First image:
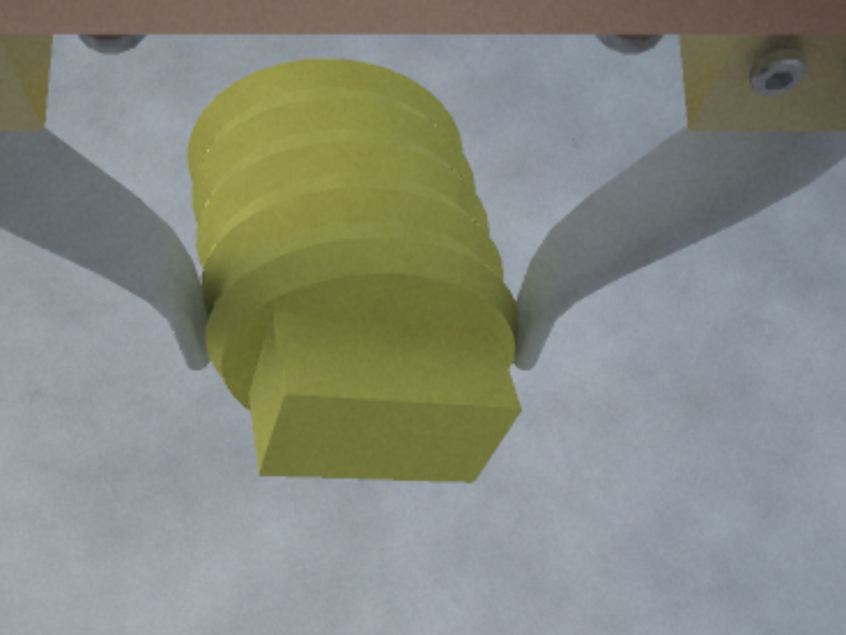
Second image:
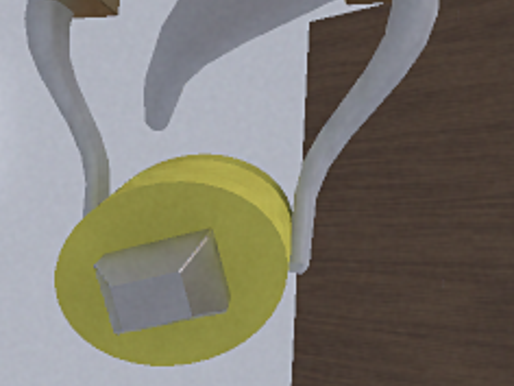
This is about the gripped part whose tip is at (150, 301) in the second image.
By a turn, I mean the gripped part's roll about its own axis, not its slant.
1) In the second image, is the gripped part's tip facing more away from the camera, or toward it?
Toward

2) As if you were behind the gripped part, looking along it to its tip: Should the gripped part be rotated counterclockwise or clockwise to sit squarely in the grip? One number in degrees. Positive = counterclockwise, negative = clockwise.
16.0
